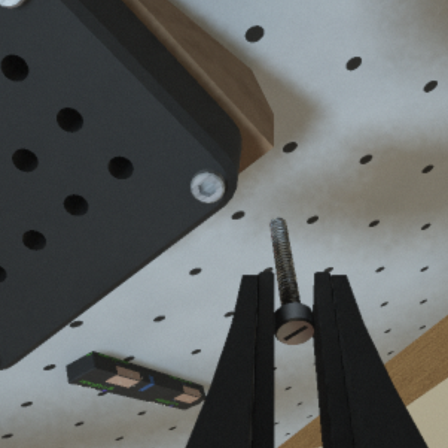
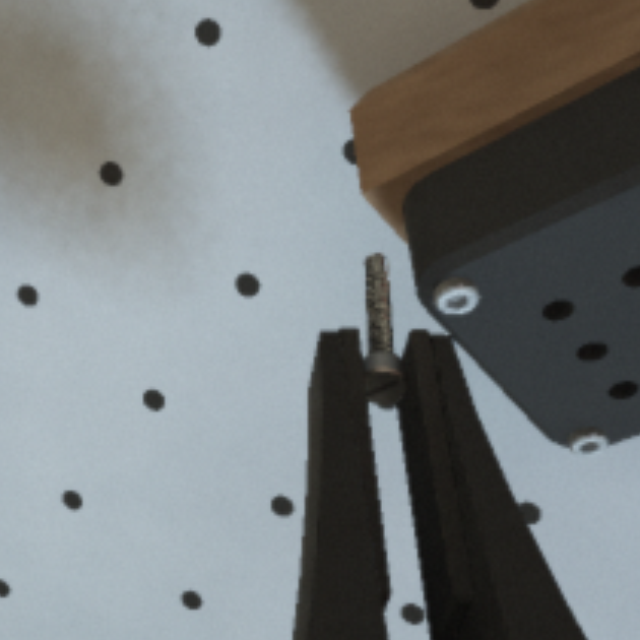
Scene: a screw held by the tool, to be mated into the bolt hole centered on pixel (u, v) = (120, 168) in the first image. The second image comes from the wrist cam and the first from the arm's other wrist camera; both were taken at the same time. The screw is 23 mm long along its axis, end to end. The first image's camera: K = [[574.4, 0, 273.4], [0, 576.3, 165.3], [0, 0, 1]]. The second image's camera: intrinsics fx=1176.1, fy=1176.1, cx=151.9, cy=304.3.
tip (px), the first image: (277, 223)
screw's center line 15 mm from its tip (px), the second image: (380, 340)
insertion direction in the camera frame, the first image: [0.00, -0.44, 0.90]
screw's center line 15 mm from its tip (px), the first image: (288, 289)
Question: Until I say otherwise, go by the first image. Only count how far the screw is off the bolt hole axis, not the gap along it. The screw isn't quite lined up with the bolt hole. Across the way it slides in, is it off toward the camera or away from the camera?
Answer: away
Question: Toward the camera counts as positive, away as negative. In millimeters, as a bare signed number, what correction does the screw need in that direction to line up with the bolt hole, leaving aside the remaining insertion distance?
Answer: 2.9
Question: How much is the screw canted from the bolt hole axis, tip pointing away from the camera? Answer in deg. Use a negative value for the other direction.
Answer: -7
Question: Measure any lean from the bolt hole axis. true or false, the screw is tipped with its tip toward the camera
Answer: true
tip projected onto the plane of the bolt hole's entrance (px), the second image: (375, 253)
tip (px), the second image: (376, 261)
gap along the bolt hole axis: 1.4 mm
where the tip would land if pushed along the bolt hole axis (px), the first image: (277, 219)
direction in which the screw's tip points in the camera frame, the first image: [-0.10, -0.57, 0.82]
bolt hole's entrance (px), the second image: (558, 310)
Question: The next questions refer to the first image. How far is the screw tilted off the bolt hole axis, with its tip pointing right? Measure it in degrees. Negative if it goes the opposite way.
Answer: -8
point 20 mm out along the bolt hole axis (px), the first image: (84, 234)
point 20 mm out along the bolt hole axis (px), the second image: (592, 434)
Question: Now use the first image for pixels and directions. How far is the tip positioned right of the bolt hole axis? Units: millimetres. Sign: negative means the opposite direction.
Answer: 27.5
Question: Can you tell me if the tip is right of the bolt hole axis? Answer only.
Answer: yes
